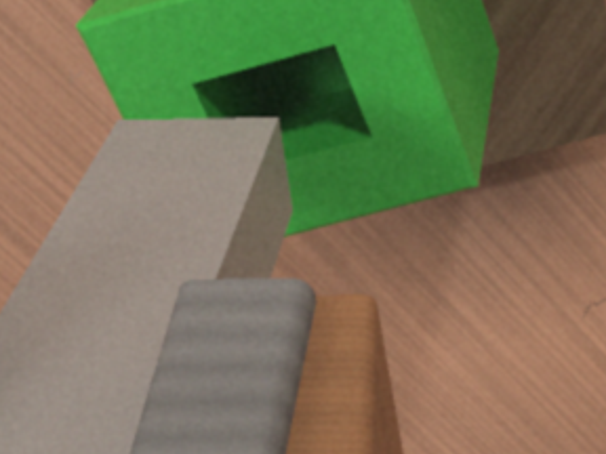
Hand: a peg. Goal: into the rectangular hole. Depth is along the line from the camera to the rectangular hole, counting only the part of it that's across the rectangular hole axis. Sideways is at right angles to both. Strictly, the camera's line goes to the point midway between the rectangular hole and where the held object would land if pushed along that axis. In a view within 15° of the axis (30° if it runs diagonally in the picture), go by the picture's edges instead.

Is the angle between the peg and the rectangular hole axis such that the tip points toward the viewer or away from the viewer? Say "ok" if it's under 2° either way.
ok
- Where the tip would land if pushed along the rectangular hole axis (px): (238,108)
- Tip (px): (207,166)
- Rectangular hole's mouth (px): (283,110)
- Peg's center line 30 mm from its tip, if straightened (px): (70,423)
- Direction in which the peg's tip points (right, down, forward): [-0.05, -0.57, 0.82]

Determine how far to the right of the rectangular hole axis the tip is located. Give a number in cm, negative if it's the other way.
-0.29
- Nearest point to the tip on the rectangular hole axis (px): (256,169)

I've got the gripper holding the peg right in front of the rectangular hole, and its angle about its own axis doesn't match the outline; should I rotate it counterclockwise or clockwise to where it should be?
Rotate it 15° counterclockwise.

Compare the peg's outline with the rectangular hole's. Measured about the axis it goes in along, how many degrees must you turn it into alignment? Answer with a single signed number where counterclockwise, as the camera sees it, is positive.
+15 degrees
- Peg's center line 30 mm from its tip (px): (84,434)

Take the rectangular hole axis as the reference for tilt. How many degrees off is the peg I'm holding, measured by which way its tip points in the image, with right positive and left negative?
-2°

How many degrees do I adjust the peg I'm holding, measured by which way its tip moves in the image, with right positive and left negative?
2°
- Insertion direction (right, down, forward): [-0.03, -0.55, 0.84]
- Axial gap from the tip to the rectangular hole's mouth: 1.00 cm

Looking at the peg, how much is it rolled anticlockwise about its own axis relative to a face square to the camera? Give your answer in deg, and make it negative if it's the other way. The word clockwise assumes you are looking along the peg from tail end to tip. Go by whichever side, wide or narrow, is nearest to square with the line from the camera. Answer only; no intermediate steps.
30
